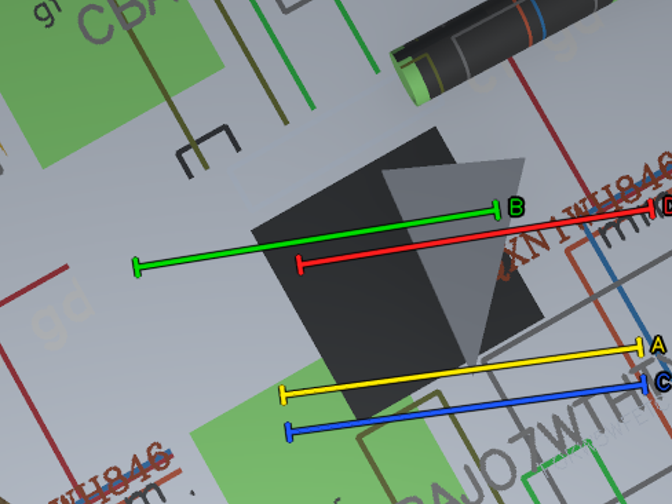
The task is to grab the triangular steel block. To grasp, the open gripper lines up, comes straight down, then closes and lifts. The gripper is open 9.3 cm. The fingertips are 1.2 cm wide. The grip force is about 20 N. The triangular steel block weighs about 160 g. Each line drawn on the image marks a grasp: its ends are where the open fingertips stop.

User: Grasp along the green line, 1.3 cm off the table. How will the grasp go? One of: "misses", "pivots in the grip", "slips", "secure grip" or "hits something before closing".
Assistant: hits something before closing
